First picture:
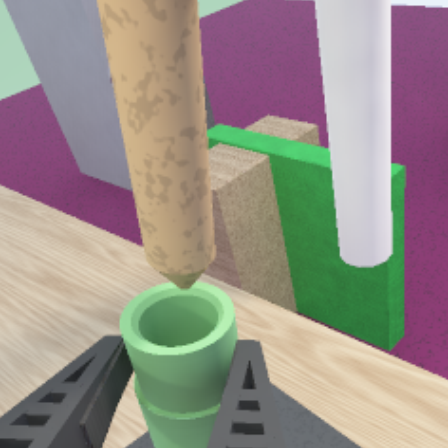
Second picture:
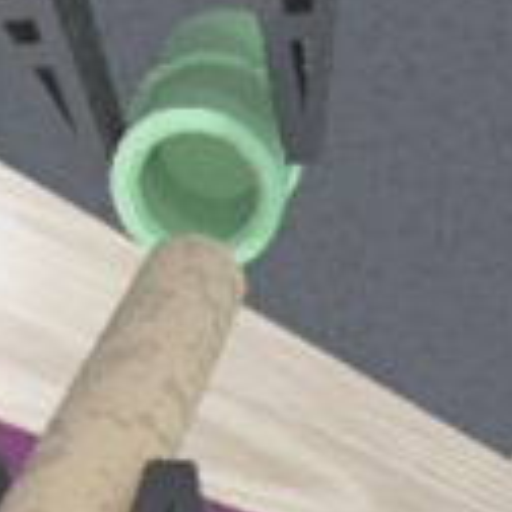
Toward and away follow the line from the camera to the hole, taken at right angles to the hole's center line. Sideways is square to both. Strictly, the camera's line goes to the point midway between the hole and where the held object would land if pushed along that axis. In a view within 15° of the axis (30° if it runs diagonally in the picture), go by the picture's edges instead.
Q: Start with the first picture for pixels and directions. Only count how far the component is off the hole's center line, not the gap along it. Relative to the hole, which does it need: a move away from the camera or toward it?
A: toward

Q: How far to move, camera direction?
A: 8.3 mm toward the camera.

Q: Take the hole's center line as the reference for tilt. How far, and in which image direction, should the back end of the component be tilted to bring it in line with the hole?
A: 4° to the left

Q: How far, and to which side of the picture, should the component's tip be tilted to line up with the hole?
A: 4° to the right

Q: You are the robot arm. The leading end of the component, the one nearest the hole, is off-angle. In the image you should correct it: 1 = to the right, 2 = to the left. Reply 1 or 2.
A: 1

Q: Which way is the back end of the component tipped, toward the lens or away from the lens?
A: Toward the lens

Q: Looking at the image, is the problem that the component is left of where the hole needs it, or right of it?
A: It's right of it.

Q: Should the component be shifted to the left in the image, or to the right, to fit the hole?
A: It should be shifted to the left.

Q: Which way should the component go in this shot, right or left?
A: It should go left.
